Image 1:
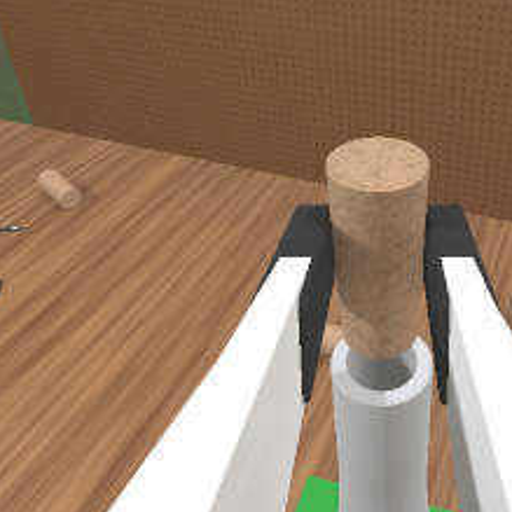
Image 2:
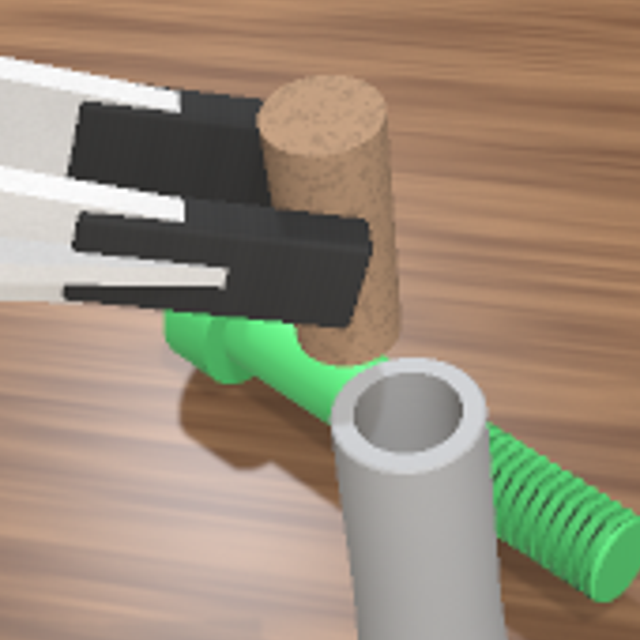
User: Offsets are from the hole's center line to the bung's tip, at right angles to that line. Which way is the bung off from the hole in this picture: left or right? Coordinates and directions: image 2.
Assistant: left
